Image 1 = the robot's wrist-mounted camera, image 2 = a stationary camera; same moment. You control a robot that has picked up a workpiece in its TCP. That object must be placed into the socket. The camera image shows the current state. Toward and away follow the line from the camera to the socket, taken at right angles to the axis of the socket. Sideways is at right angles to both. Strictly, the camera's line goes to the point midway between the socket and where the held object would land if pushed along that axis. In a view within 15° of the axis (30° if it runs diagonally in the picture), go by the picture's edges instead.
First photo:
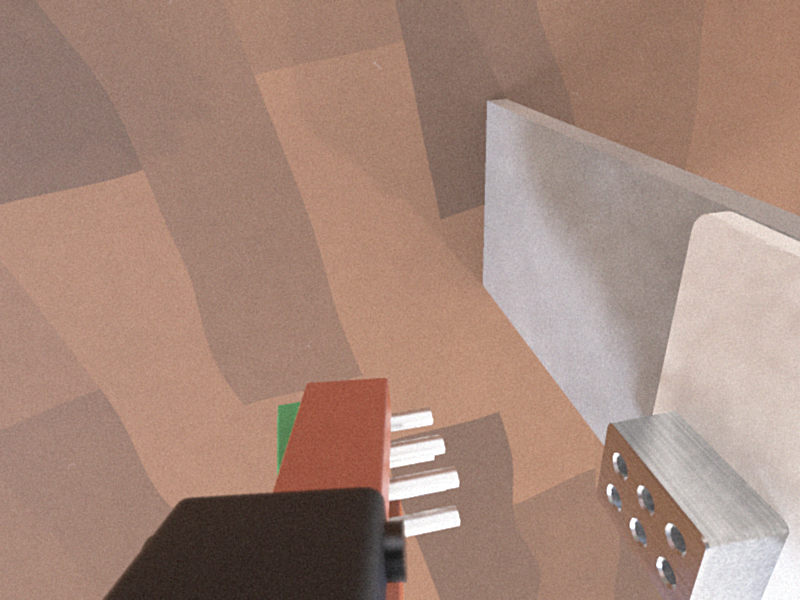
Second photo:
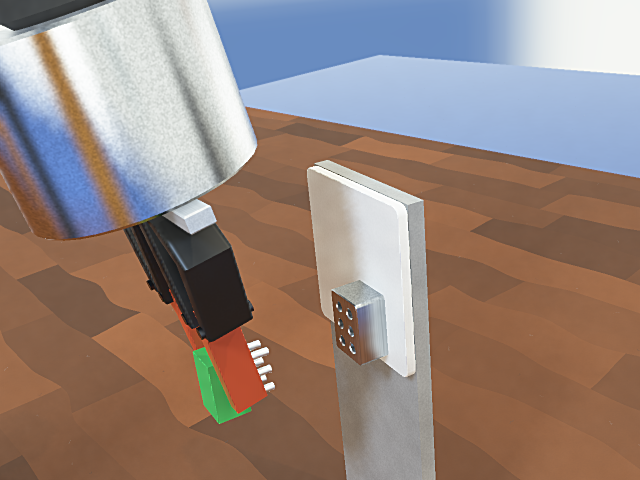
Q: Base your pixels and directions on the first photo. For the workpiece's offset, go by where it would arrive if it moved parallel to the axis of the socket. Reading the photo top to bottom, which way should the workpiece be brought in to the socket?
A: Toward the bottom
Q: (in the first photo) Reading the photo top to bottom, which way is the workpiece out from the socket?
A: Toward the top
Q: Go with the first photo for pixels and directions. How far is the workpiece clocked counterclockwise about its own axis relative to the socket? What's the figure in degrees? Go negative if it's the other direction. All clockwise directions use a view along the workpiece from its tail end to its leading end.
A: 4
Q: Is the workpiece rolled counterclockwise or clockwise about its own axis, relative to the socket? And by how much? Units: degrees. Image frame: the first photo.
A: counterclockwise, 4 degrees
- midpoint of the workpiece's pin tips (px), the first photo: [442, 462]
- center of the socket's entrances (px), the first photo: [642, 517]
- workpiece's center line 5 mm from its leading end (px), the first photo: [414, 468]
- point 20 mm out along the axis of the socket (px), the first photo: [532, 540]
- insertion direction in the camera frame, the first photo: [0.98, -0.14, 0.16]
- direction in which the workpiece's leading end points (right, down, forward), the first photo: [0.98, -0.14, 0.16]
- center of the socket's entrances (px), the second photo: [345, 327]
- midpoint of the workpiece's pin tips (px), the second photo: [266, 364]
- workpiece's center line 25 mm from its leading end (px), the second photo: [208, 386]
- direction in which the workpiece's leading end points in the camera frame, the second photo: [0.87, -0.27, 0.42]
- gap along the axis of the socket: 3.2 cm
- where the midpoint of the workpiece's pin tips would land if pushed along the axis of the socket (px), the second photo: [334, 338]
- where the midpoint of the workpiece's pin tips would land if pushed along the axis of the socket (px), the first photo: [617, 429]
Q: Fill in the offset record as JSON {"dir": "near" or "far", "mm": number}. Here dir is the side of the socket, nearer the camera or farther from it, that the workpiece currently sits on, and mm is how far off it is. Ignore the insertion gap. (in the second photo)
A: {"dir": "far", "mm": 15}
